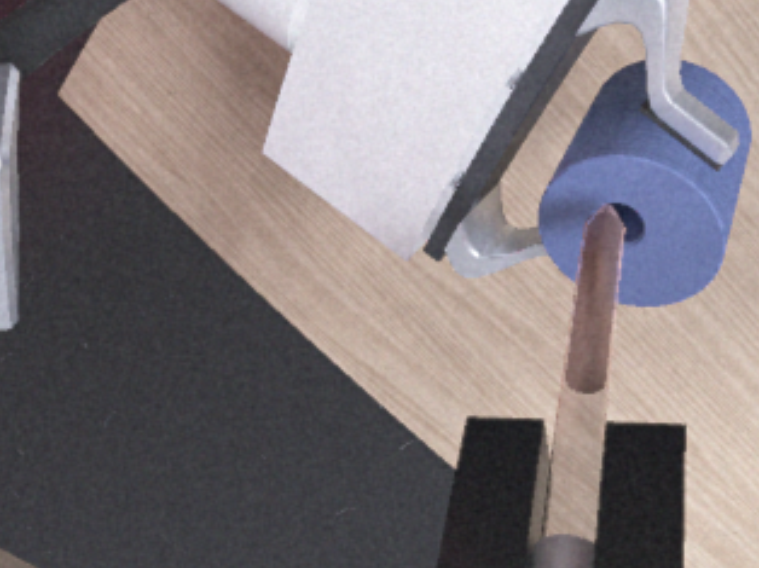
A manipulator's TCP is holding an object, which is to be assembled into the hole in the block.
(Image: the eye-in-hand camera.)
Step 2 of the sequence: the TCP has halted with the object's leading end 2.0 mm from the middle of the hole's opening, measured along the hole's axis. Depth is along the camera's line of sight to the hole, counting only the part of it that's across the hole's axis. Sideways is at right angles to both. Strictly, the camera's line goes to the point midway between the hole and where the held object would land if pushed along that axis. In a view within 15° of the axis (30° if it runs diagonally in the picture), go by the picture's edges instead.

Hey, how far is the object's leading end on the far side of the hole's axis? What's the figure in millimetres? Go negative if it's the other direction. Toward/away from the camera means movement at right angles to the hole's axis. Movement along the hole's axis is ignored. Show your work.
Tip at (607, 207), hole at (617, 225)
Gap along the axis ≈ 2.0 mm
Pushed straight in, it lands at (609, 202)
Its miss has a component of 18.8 px nearer to the camera
Scale that way ≈ 3.39 px/mm
Offset = 18.8 / 3.39 = 5.5 mm
Answer: -5.5
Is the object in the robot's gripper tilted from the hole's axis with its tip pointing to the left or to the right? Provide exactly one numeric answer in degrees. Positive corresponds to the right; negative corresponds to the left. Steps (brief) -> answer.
Tip at (607, 207)
50 mm back along its center line: (586, 373)
If it were straight, that would be at (541, 368)
The difference has a component of 43.7 px to the right
At about 5.46 px/mm, that's 43.7 / 5.46 = 8.0 mm
Its rear end leans asin(8.0 / 50) = 9° that way, so its tip points to the left
Answer: -9
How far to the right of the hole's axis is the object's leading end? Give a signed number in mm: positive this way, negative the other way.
-3.7
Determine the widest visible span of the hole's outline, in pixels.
51 px
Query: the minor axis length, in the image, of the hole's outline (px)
39 px
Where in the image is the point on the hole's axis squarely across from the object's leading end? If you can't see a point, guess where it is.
(615, 230)
